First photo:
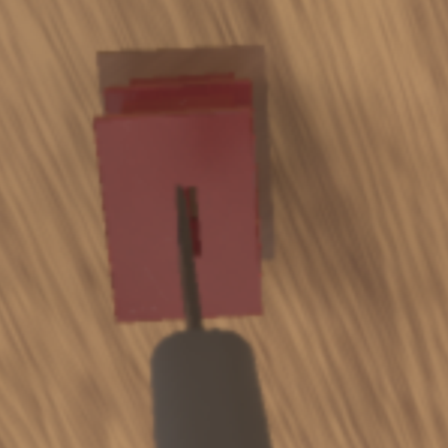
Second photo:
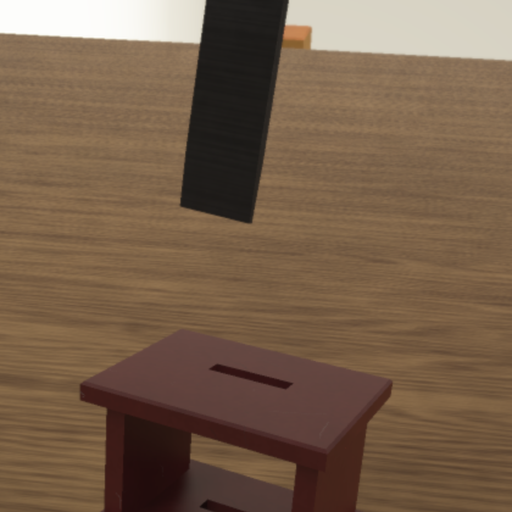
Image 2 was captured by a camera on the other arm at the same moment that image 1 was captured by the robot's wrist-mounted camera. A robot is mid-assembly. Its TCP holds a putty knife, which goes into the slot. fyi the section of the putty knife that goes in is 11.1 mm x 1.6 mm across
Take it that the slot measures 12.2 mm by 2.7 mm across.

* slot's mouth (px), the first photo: [191, 222]
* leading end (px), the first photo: [180, 219]
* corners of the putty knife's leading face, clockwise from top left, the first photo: [176, 184], [181, 184], [184, 252], [179, 252]
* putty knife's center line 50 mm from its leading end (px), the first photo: [196, 343]
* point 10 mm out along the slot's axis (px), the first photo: [189, 239]
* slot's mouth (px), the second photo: [250, 376]
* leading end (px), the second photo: [215, 214]
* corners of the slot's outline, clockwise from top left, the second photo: [208, 369], [216, 363], [293, 383], [286, 389]
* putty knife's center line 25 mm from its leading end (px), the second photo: [243, 22]
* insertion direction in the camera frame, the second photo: [-0.08, 0.94, 0.33]
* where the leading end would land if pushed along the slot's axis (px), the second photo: [205, 365]
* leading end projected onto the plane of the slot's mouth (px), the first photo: [185, 181]
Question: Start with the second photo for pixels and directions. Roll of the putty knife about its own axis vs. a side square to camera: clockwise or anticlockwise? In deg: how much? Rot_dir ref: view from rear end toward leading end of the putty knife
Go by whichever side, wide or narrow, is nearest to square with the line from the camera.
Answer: clockwise, 29°
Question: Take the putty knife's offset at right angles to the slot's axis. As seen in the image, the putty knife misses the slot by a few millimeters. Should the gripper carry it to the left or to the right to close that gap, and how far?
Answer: To the right, 6.6 mm
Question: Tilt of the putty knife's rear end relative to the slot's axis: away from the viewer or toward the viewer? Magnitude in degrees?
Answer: away, 3°
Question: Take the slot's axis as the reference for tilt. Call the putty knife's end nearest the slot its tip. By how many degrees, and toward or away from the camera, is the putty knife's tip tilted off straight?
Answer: 3 degrees, toward the camera.
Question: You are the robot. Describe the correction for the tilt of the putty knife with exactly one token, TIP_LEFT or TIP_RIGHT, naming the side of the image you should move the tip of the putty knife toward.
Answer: TIP_RIGHT
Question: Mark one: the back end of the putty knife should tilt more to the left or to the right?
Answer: left
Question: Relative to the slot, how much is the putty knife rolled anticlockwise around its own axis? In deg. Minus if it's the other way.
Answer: -3
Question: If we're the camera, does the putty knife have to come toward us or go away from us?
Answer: toward us
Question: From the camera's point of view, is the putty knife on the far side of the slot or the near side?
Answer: The far side
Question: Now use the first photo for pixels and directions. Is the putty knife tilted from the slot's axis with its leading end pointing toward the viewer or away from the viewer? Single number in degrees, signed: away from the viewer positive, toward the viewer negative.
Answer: -2
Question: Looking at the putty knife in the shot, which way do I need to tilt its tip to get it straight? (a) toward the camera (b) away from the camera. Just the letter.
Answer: b
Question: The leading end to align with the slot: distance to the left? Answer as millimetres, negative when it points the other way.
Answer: -1.9
